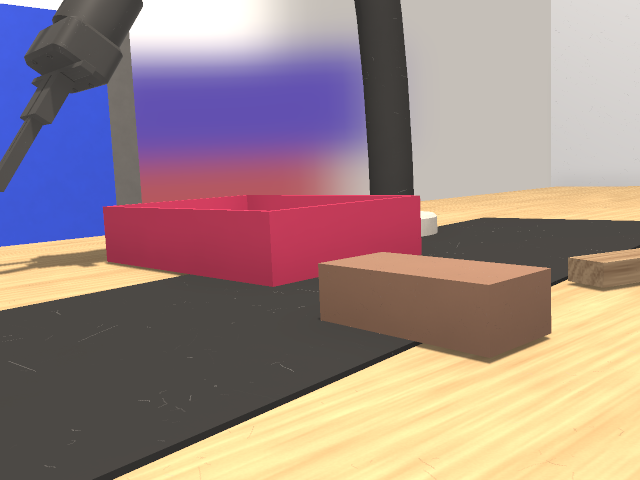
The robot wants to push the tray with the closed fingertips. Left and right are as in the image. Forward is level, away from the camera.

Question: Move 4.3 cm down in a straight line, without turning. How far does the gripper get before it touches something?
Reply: All the way
